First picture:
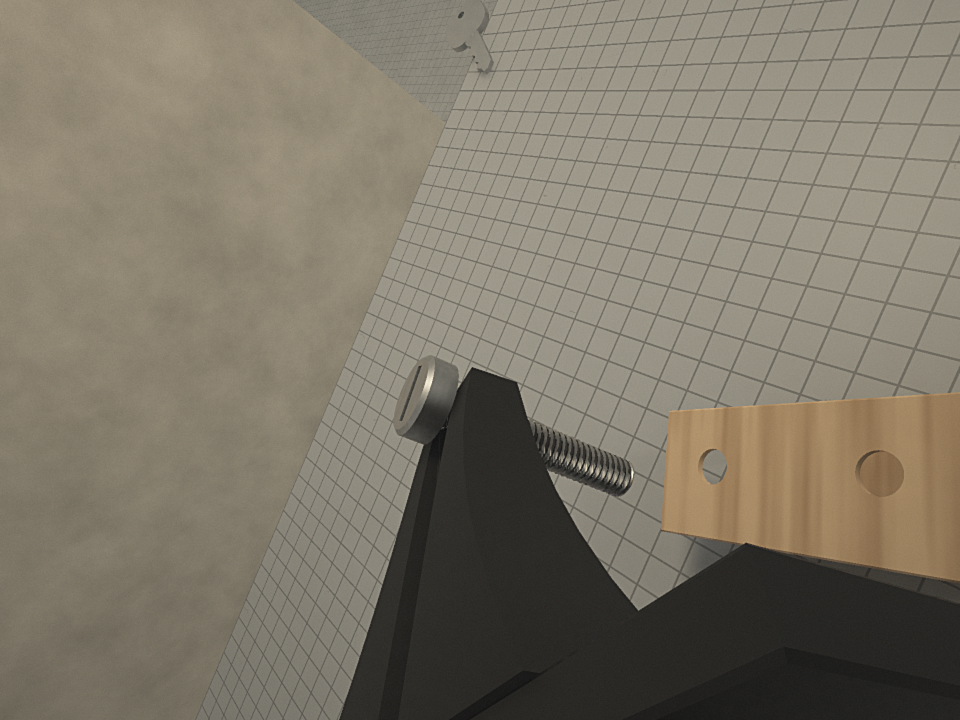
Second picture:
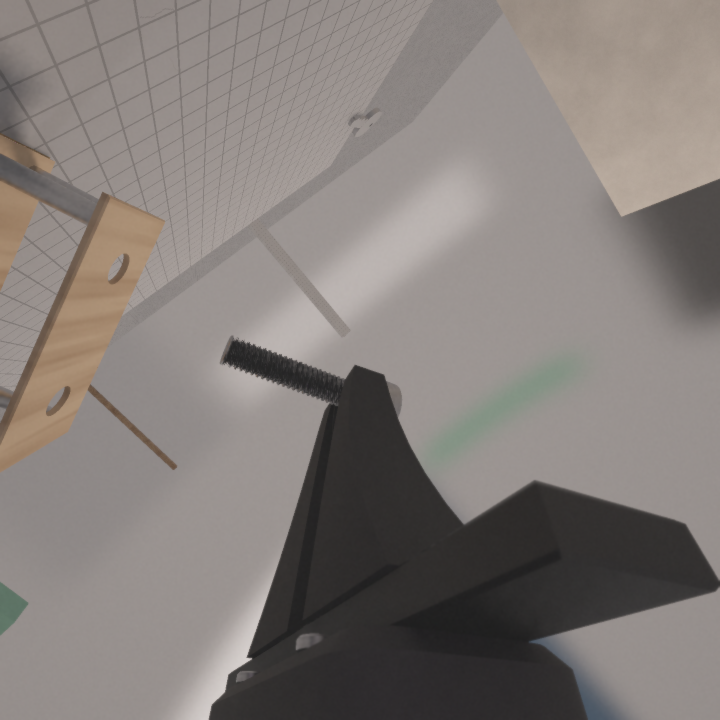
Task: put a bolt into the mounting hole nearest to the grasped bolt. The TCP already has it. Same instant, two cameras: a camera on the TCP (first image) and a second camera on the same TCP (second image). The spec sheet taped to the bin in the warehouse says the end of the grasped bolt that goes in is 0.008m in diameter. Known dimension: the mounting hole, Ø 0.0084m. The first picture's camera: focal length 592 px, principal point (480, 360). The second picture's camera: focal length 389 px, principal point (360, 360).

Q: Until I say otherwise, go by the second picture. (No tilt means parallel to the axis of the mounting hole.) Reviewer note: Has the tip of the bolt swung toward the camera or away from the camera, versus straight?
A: The tip has swung 10° toward the camera.
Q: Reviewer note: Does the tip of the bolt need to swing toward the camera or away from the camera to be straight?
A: The tip needs to swing 10° away from the camera.
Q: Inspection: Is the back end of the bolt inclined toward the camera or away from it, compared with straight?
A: The back end is inclined 10° away from the camera.
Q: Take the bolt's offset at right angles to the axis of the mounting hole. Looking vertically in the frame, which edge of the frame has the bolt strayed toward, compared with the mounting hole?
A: The bottom edge
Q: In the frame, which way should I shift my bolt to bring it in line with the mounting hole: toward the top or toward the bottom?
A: top
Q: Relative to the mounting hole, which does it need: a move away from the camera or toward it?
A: away
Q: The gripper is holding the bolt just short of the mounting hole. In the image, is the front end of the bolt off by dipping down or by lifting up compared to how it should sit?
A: down
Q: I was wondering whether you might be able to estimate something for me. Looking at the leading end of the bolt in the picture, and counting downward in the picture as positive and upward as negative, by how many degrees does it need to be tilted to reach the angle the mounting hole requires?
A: -5°
